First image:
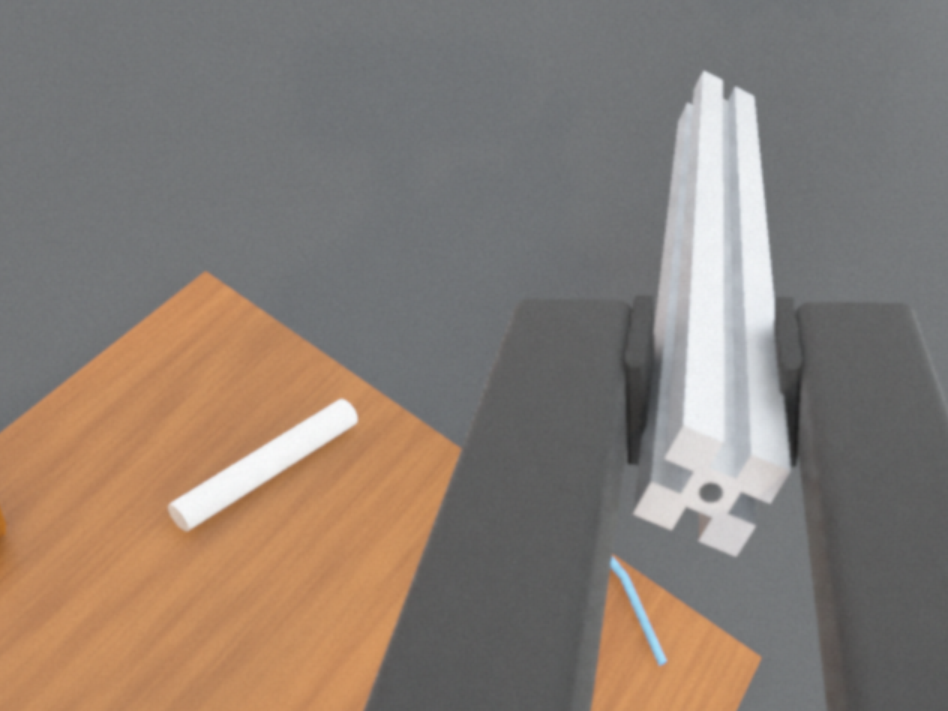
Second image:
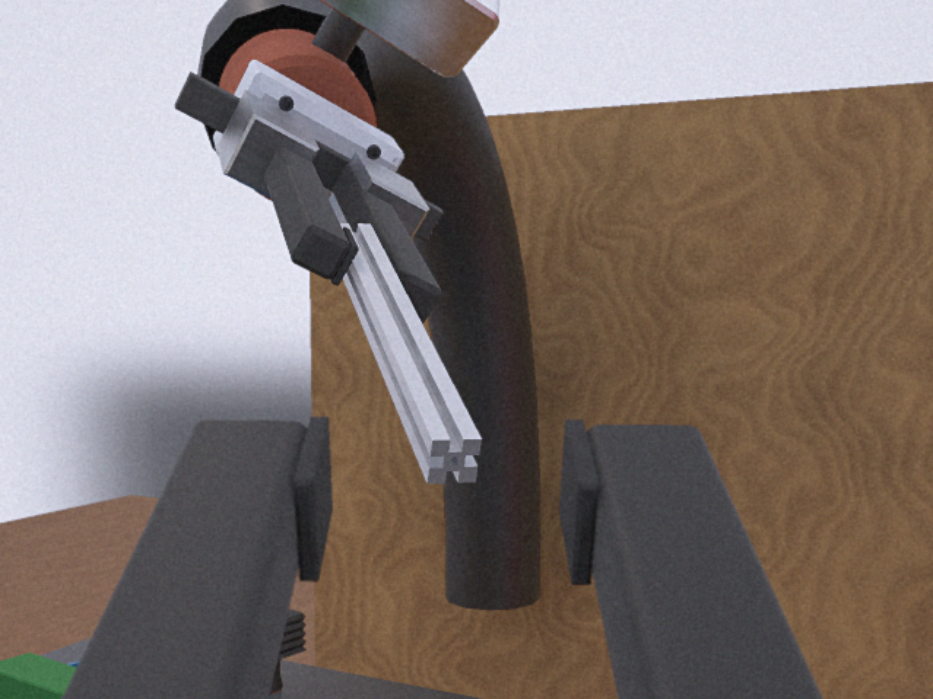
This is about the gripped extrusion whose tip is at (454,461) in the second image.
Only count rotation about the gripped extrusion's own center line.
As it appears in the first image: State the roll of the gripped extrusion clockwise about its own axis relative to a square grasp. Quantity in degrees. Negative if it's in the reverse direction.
+26

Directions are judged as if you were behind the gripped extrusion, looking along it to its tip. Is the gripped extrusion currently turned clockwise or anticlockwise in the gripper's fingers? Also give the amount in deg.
clockwise, 26°

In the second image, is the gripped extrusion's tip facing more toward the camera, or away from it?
toward

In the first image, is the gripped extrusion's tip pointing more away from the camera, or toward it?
away
